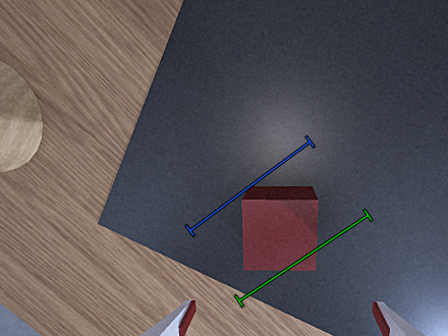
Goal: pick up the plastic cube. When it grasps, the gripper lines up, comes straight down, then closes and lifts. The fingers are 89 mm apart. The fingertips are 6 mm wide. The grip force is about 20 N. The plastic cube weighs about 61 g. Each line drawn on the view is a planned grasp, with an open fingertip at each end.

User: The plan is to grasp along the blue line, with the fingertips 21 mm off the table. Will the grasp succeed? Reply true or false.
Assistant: false
